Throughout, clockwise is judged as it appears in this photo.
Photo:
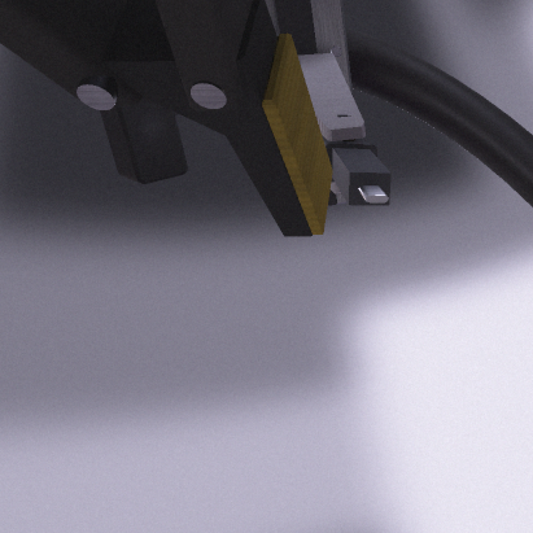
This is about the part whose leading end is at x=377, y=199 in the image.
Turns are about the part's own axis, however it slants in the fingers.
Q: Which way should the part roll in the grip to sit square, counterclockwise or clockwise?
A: counterclockwise

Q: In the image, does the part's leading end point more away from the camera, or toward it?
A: toward

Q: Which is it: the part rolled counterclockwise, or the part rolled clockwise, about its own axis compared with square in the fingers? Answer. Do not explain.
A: clockwise
